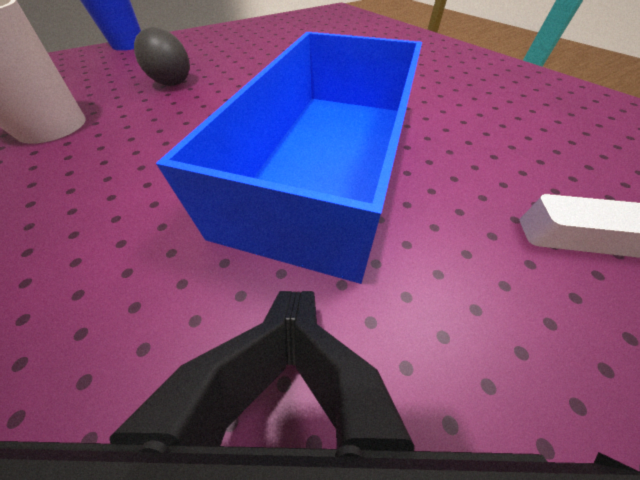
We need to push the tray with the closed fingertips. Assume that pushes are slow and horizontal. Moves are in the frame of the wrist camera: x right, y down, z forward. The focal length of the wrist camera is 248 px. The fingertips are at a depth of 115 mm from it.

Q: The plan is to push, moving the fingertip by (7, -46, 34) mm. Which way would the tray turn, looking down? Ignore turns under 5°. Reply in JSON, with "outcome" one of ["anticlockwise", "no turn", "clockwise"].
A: {"outcome": "no turn"}
